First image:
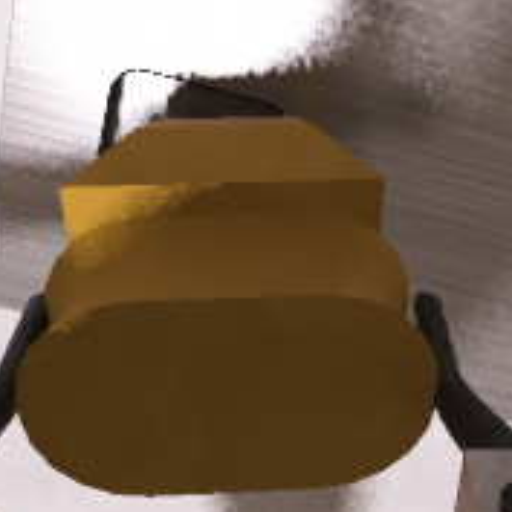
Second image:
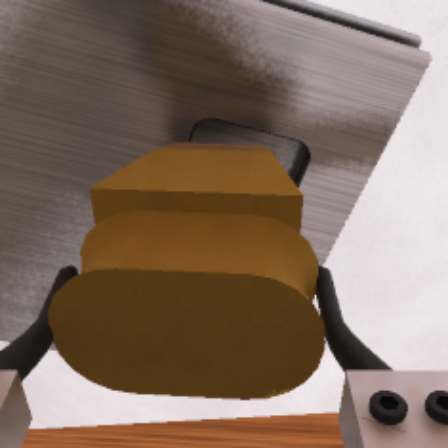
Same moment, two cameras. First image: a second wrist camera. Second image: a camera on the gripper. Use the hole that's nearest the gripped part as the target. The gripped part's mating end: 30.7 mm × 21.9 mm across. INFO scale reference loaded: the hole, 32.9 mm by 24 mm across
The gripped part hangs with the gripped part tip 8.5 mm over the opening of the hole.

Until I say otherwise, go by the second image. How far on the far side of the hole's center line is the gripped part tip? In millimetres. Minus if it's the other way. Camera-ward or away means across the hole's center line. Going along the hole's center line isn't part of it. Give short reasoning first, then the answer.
The second image: leading end at x=218, y=180, hole at x=244, y=168
The first image: leading end at x=227, y=172, hole at x=192, y=151
Let g be the gap along the axis, d the offset away from the second image's camera, and s the offset to the right in the second image
s ≈ -7.2 mm
In the second image it looks 3.2 mm out along the axis: 0.54 g + 0.84 d + 0.04 s = 3.2
In the first image it looks 1.5 mm out along the axis: 0.28 g - 0.91 d + 0.3 s = 1.5
Solving: g = 8.6 mm, d = -1.4 mm
Answer: -1.4

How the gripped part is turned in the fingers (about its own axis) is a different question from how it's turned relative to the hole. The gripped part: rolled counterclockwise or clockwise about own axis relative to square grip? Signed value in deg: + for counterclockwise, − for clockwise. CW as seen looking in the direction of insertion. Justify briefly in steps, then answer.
Across its leading end, its midline runs from x=165, y=178 to x=271, y=182
Square in the fingers, that would run from x=165, y=178 to x=271, y=181
So it's rolled about 0°
Answer: 0

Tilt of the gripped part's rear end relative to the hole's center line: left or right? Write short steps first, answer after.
Leading end at x=218, y=180
50 mm back along its center line: x=195, y=289
If it were straight, that would be at x=208, y=315
The difference has a component of 13.0 px left
At about 4.88 px/mm, that's 13.0 / 4.88 = 2.7 mm
Its rear end leans asin(2.7 / 50) = 3° that way, so its leading end points right
Answer: left

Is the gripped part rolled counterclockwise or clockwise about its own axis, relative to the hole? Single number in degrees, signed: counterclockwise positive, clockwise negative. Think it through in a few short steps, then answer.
Across its leading end, its midline runs from x=165, y=178 to x=271, y=182
Matched to the hole, that would run from x=166, y=165 to x=268, y=194
So it's rolled about 16° counterclockwise
Answer: 16

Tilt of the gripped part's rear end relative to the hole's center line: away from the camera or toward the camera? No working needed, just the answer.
toward

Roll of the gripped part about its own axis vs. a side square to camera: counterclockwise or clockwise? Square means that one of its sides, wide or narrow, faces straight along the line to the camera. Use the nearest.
counterclockwise

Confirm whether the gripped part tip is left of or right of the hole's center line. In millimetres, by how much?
7.2 mm left

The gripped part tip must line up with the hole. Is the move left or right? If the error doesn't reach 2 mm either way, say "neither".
right
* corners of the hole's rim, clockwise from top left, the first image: x=117, y=65, x=292, y=112, x=260, y=229, x=95, y=188
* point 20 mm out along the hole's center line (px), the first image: x=182, y=183
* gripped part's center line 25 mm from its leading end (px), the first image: x=228, y=239
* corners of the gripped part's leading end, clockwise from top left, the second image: x=162, y=142, x=273, y=145, x=269, y=215, x=168, y=211
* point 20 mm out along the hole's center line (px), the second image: x=243, y=210
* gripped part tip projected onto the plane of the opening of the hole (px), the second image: x=219, y=163
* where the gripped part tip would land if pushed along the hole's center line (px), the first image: x=229, y=159

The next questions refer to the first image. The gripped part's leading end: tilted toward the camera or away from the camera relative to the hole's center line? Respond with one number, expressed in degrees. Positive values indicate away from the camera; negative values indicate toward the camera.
-7

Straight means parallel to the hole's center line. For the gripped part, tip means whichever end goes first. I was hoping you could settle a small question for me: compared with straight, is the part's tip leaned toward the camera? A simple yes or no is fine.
Yes

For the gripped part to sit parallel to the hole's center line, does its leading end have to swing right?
yes

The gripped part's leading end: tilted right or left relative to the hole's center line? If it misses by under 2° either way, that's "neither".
left
